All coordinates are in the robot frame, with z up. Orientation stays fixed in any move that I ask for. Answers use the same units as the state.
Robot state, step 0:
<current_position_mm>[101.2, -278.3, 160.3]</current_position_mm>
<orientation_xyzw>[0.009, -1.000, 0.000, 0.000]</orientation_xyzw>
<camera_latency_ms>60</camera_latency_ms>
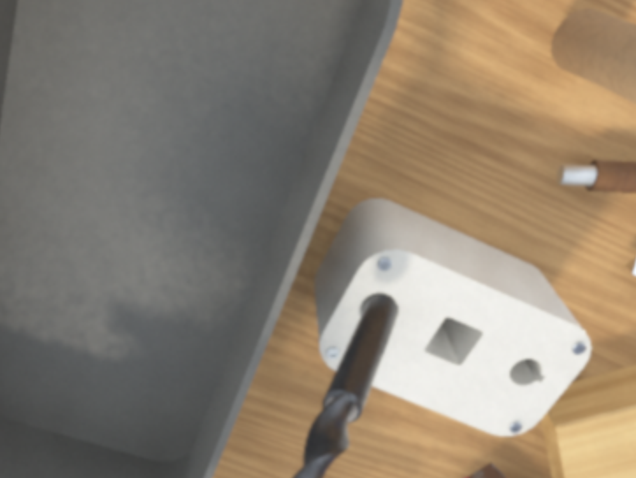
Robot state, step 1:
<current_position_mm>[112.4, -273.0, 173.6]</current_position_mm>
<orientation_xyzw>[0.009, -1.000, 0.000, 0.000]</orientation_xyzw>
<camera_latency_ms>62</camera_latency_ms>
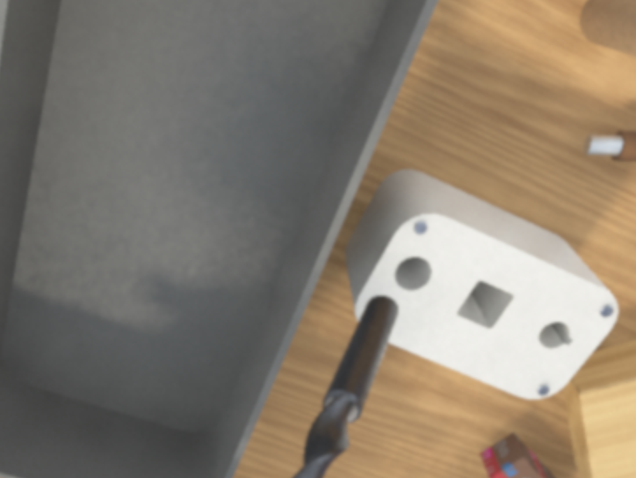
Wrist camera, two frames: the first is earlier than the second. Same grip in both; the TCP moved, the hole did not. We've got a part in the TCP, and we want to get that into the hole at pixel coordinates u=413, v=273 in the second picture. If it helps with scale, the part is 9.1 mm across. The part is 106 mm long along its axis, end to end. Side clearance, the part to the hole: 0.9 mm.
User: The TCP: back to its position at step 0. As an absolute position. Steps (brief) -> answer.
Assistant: Now at [112.4, -273.0, 173.6]
Move by [-11.2, -5.3, -13.3]
x: 112.4 - 11.2 = 101.2
y: -273.0 - 5.3 = -278.3
z: 173.6 - 13.3 = 160.3
Answer: [101.2, -278.3, 160.3]

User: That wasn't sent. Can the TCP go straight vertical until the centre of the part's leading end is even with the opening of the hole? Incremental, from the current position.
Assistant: [0.0, 0.0, -21.8]

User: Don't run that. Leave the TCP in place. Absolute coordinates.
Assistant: [112.4, -273.0, 173.6]
